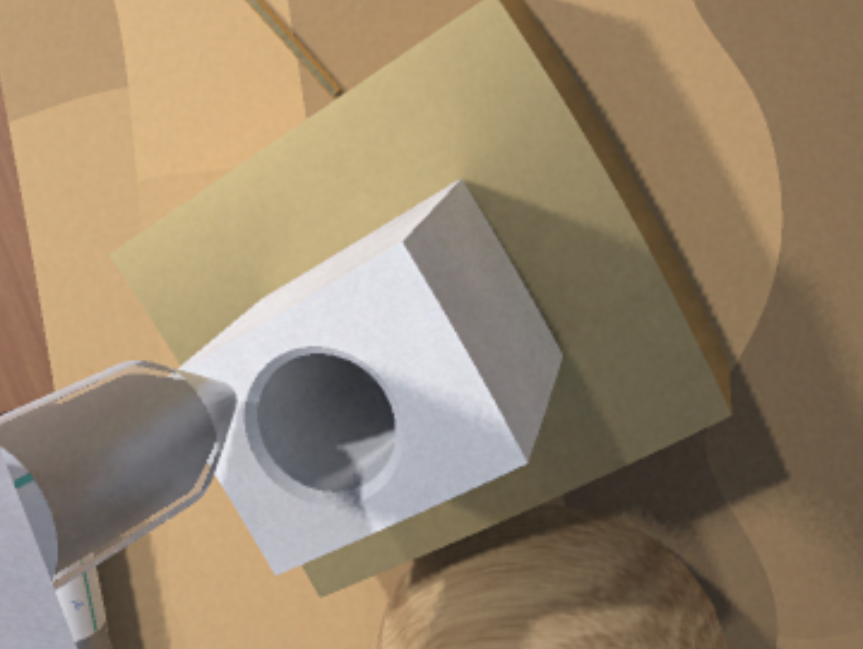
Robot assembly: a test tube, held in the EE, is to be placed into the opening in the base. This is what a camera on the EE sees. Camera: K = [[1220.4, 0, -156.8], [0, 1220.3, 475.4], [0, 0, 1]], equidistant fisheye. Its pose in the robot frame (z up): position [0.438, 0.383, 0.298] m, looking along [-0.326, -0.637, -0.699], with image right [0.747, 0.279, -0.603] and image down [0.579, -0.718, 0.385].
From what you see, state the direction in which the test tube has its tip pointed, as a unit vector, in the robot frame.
[0.16, 0.04, -0.99]
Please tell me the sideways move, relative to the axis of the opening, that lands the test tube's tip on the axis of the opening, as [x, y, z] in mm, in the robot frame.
[18.2, 3.1, 0.0]
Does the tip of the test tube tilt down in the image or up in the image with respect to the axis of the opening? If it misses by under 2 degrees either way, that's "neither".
neither
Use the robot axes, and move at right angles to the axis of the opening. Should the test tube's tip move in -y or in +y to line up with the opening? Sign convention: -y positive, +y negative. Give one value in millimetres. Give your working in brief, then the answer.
Move right ≈ 18.1 mm, along [0.94, 0.35, 0.00]
Move down in the image ≈ 3.5 mm, along [0.35, -0.94, 0.00]
y: 18.1 × 0.35 + 3.5 × -0.94 = 3.0 mm
Answer: -3.0
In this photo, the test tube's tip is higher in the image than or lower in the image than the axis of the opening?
higher
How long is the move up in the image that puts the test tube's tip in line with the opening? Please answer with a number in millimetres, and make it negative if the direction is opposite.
-3.5
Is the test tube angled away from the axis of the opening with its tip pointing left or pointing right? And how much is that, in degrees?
right, 10 degrees
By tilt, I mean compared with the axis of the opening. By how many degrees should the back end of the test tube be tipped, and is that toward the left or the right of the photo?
10°, toward the right.
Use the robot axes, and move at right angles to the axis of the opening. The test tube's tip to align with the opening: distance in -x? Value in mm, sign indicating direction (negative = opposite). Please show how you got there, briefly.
Move right ≈ 18.1 mm, along [0.94, 0.35, 0.00]
Move down in the image ≈ 3.5 mm, along [0.35, -0.94, 0.00]
x: 18.1 × 0.94 + 3.5 × 0.35 = 18.2 mm
Answer: -18.2
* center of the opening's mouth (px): (322, 428)
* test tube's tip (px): (221, 398)
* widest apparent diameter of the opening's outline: 147 px
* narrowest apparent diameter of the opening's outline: 130 px
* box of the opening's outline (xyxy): [254, 357, 392, 496]
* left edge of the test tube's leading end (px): (206, 393)
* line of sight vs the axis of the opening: 27 degrees
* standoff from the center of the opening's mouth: 8.0 mm
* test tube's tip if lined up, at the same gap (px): (310, 443)
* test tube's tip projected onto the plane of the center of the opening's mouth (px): (236, 384)
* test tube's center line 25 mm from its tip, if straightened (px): (168, 449)
